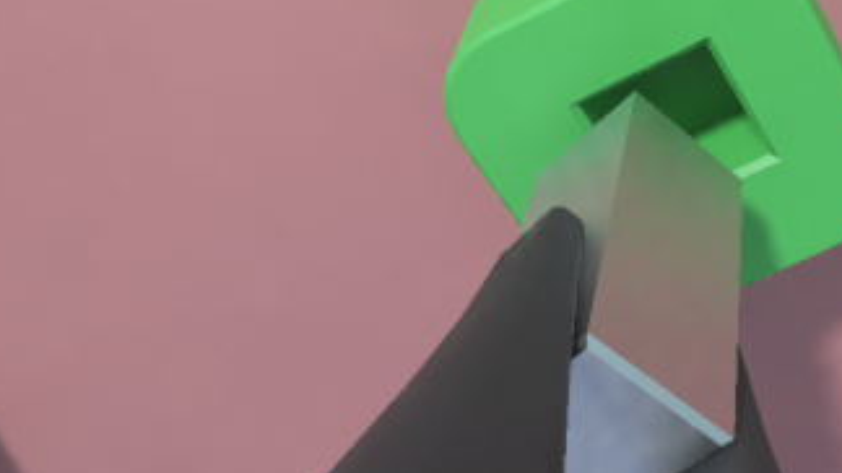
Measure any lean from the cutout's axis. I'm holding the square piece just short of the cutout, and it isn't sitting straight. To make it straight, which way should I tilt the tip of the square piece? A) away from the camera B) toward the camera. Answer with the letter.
A
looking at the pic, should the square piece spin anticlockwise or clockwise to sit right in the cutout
clockwise
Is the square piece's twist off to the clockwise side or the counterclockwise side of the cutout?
counterclockwise
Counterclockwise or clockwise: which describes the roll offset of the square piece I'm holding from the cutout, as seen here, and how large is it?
Counterclockwise, 18°.
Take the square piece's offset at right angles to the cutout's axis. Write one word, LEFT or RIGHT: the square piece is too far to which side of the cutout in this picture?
LEFT
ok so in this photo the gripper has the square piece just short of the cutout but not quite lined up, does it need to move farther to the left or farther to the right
farther to the right
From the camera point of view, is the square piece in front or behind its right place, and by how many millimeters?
Behind, 2 mm
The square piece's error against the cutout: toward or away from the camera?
Away
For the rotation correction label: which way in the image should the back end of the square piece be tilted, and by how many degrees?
Right, 5°
